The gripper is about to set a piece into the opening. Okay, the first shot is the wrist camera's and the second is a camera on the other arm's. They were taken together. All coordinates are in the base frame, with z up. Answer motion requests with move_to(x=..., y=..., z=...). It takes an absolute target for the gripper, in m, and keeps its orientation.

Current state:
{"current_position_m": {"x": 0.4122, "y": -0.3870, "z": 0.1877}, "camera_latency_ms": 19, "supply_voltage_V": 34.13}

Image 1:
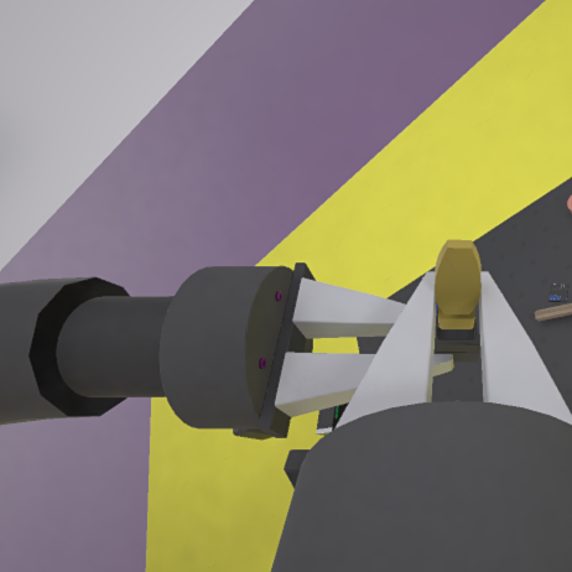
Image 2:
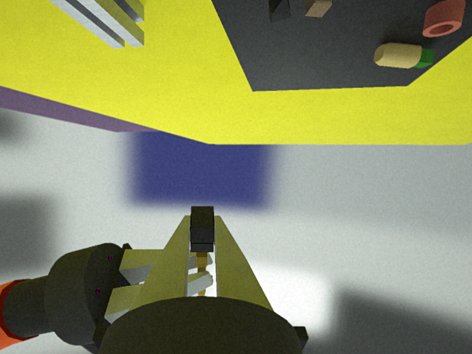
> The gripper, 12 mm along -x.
move_to(x=0.4002, y=-0.3870, z=0.1877)
